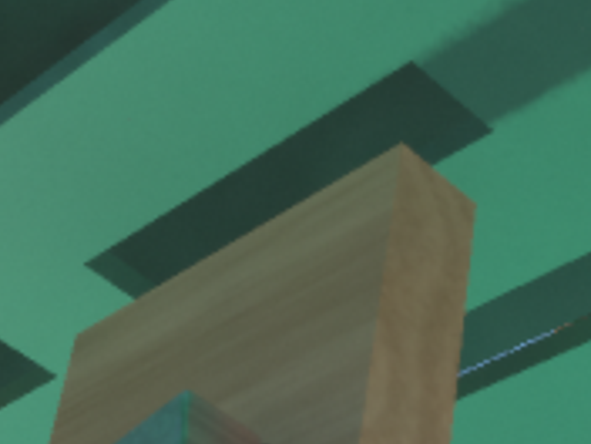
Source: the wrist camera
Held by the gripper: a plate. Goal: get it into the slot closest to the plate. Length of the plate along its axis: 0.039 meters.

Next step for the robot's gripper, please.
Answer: It's lined up and straight, so push it straight in.

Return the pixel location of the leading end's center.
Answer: (262, 271)

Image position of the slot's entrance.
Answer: (274, 202)

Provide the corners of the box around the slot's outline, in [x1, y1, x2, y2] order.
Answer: [82, 60, 494, 318]

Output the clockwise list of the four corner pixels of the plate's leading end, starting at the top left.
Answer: (76, 332), (402, 140), (476, 201), (147, 379)

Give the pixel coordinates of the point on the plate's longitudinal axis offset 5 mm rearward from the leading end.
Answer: (250, 336)

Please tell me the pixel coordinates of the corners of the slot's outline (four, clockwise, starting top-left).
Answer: (82, 264), (411, 60), (494, 131), (162, 318)

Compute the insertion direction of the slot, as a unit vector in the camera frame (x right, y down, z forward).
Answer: [0.16, -0.83, 0.54]

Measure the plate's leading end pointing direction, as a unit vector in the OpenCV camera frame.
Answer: [0.15, -0.82, 0.55]

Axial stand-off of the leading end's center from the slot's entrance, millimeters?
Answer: 5.6 mm

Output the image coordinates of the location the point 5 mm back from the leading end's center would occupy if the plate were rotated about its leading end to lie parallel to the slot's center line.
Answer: (250, 336)

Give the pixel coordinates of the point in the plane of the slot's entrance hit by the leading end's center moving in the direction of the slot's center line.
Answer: (275, 202)
